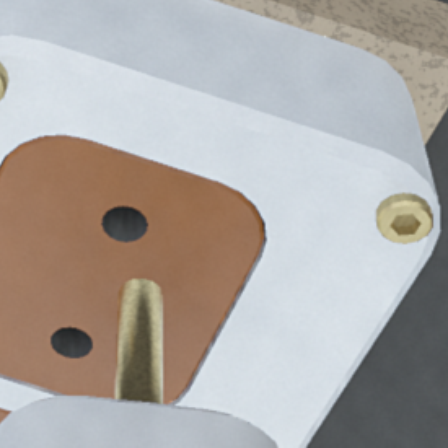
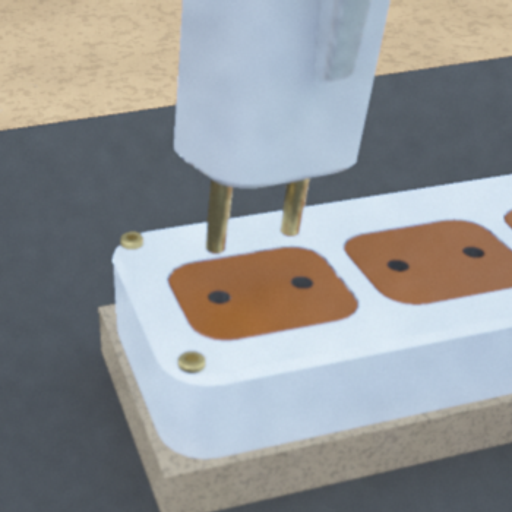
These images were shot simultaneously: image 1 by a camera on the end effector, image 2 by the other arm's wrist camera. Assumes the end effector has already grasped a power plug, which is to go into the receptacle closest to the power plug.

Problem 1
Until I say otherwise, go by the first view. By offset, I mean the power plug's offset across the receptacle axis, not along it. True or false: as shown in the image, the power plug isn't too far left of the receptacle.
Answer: True
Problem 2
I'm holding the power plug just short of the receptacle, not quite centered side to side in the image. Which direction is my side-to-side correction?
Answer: Leftward.
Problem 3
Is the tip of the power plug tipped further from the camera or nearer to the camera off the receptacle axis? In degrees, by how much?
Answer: Nearer, 5 deg
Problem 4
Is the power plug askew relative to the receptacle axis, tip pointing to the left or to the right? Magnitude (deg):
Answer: Left, 3 deg
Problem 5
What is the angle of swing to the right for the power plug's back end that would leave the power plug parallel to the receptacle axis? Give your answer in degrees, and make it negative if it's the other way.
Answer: -3
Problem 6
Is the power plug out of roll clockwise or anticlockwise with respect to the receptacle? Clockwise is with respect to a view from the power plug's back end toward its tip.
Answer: Anticlockwise
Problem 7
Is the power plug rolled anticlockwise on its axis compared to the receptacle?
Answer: Yes
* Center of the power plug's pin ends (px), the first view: (131, 352)
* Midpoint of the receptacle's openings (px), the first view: (97, 285)
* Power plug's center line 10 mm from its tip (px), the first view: (129, 433)
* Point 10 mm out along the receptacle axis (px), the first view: (88, 350)
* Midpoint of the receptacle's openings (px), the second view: (261, 289)
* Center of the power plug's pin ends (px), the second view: (252, 242)
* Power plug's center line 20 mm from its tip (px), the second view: (265, 146)
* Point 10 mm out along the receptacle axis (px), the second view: (265, 249)
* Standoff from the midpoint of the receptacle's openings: 9 mm
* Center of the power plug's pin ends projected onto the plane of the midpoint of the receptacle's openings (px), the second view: (249, 279)
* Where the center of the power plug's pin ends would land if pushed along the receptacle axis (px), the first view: (136, 291)
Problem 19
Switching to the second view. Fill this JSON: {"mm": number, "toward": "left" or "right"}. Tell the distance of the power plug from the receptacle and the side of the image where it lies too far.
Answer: {"mm": 3, "toward": "left"}
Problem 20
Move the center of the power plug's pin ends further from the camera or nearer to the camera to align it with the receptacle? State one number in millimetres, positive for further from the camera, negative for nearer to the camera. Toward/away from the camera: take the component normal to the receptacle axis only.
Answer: -4
